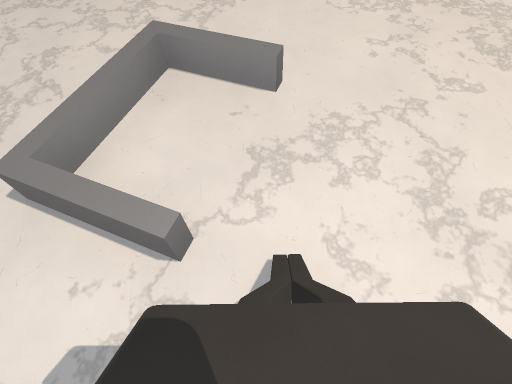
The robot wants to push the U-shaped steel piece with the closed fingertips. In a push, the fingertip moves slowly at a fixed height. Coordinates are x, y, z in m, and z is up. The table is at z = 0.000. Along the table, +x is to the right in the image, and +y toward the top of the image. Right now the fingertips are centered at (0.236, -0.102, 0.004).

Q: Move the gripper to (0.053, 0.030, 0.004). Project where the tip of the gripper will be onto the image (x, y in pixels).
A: (45, 106)

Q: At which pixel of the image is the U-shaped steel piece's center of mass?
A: (141, 110)

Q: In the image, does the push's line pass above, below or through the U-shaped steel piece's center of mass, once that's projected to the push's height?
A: Below it

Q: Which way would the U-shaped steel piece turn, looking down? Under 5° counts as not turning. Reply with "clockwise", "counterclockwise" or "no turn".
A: clockwise

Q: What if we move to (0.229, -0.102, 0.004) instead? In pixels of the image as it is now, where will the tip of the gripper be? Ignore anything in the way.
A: (272, 265)
